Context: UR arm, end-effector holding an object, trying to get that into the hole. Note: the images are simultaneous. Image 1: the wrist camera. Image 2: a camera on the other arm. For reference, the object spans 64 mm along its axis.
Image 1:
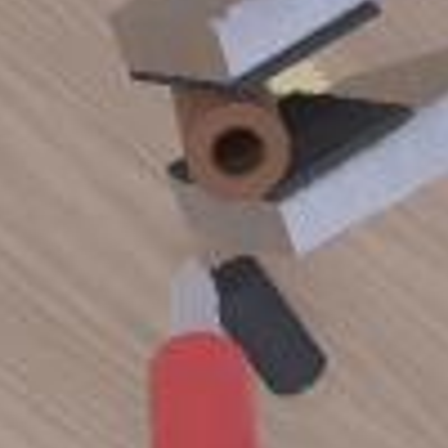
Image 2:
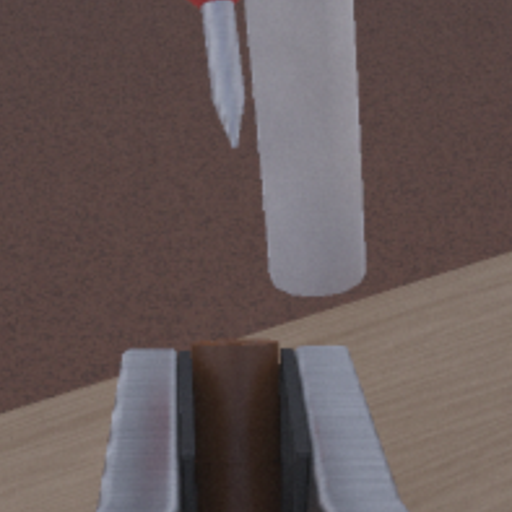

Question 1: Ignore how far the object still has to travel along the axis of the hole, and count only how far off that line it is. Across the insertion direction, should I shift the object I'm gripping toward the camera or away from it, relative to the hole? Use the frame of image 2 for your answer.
I should shift it toward the camera.

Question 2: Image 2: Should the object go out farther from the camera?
No

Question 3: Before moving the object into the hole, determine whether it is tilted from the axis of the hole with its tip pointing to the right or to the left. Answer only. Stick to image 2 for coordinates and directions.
Right

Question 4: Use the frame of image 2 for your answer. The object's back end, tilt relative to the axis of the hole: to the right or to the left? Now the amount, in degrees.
Left, 6 deg

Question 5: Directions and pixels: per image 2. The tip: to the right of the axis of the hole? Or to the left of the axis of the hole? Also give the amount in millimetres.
Right, 0.5 mm

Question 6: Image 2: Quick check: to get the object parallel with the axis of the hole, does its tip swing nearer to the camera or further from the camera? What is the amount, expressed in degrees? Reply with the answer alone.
Further, 4 deg

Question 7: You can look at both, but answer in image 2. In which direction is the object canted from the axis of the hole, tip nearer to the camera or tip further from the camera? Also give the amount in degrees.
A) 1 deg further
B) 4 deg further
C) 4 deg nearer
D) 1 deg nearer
C

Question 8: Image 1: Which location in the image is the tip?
[190, 257]

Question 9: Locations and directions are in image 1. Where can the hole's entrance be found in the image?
[237, 153]

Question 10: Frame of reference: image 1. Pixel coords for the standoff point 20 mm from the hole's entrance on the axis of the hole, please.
[256, 218]

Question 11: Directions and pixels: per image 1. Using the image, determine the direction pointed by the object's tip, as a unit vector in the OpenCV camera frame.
[-0.01, -0.52, 0.85]

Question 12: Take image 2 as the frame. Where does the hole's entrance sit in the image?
[234, 342]

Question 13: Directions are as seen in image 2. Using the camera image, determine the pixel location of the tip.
[234, 147]

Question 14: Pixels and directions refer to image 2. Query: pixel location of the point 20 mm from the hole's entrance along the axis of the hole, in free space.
[231, 187]

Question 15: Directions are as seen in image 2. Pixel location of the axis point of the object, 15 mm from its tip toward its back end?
[221, 38]

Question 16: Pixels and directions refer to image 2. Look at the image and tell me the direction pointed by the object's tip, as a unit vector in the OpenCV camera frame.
[0.12, 0.99, -0.07]

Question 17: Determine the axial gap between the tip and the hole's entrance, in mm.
25.8 mm

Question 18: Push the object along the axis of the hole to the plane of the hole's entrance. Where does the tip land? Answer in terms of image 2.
[238, 338]

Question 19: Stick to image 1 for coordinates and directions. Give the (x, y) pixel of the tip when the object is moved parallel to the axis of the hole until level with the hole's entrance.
[173, 169]

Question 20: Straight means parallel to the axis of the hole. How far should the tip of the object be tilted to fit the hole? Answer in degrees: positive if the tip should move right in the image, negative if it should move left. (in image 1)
-4°

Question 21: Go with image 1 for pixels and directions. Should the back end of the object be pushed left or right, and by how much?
Right, 4°
